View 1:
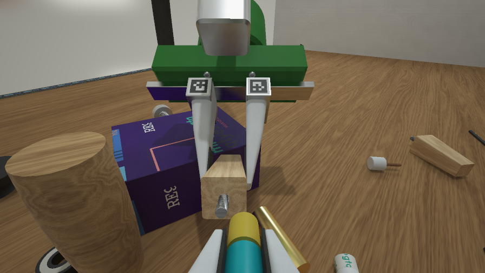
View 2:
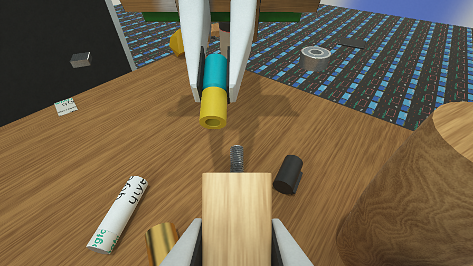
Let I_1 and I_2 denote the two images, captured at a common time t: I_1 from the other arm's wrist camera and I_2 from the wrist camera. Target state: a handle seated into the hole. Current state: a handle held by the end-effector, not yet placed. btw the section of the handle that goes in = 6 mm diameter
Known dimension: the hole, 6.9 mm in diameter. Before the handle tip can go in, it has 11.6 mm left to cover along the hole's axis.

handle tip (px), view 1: (221, 213)
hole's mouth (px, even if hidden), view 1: (243, 225)
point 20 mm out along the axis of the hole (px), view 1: (243, 201)
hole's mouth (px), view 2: (212, 122)
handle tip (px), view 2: (236, 147)
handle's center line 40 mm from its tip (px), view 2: (236, 253)
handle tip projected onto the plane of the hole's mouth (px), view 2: (236, 124)
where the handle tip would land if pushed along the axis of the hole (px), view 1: (218, 227)

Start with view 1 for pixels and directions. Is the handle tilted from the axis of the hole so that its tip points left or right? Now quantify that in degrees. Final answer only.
0°

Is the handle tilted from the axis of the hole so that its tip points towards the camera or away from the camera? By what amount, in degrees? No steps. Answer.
0°

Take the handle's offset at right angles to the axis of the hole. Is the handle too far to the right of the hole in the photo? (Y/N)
N

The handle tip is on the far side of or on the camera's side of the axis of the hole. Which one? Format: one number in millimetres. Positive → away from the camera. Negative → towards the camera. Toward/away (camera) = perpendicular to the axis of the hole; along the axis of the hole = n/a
+2

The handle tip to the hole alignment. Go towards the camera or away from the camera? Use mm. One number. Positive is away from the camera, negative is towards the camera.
-2

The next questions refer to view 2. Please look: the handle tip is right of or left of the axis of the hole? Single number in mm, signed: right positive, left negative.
+11

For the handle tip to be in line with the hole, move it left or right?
left

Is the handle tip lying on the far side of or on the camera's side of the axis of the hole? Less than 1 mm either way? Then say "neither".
neither
